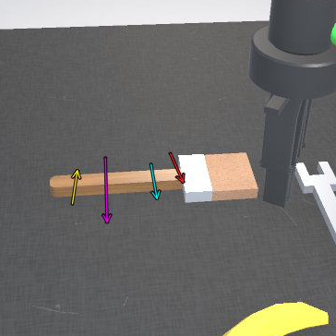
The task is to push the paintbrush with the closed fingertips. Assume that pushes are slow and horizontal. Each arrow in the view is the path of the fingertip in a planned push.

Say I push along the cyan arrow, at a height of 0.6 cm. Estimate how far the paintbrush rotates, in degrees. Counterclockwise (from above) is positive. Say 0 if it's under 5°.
33
